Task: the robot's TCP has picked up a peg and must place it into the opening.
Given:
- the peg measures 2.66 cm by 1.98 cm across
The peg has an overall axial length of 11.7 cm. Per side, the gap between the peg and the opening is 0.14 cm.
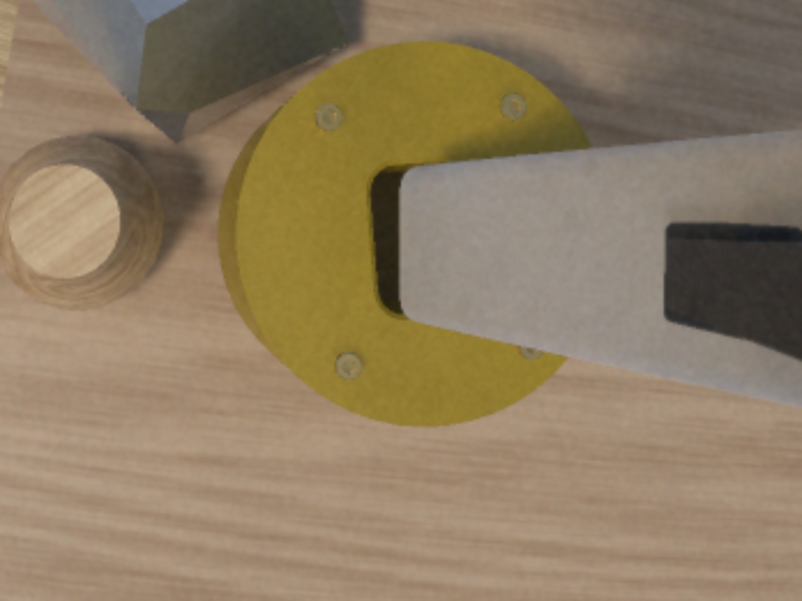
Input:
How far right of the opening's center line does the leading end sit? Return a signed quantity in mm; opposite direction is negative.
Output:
-3.6

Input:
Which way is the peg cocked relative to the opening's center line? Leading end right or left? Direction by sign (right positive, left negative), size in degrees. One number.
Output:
-8

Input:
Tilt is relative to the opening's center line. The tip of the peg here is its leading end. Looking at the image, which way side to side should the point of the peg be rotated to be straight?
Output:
Right

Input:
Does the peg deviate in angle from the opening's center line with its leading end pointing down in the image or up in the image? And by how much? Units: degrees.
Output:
1 degree up

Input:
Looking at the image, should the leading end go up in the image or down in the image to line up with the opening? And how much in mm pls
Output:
1.0 mm up

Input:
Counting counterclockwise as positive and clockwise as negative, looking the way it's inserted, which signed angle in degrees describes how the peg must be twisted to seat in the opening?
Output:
4°

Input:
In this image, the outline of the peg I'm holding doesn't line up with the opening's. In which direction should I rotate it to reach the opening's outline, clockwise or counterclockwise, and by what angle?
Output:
Counterclockwise, 4°.

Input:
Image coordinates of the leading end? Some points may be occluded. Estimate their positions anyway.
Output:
[452, 243]

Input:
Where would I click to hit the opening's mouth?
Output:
[431, 237]

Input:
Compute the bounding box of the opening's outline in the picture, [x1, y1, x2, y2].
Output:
[369, 158, 493, 317]

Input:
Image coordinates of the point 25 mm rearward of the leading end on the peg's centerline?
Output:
[513, 247]

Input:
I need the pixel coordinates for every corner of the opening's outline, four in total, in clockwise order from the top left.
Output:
[369, 166], [481, 158], [493, 306], [380, 317]

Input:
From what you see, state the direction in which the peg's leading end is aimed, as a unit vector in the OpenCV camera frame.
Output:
[-0.41, -0.03, 0.91]

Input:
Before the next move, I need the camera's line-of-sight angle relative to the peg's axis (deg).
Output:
22

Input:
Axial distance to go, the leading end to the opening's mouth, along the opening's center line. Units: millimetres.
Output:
Can't tell exactly when looking along the axis: about 17 to 42 mm. A look from the side would settle it.

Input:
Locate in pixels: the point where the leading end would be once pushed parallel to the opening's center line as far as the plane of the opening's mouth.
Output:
[413, 242]

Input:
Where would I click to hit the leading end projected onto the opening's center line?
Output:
[472, 238]
